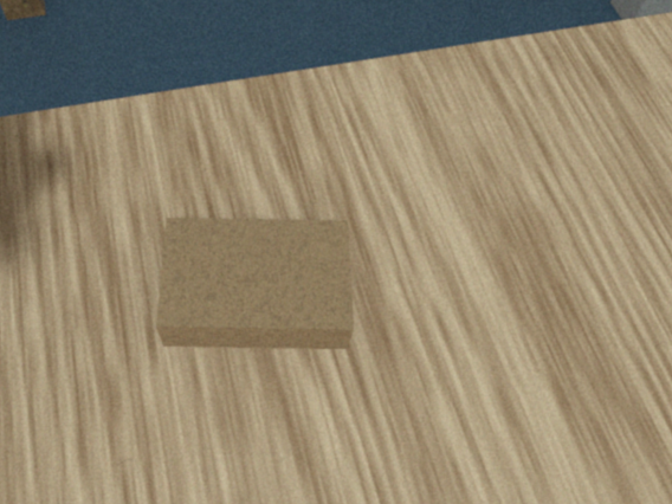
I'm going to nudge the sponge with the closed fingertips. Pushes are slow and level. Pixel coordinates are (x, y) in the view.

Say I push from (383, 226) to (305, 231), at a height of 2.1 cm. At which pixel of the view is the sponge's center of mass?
(256, 283)

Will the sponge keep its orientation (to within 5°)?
No
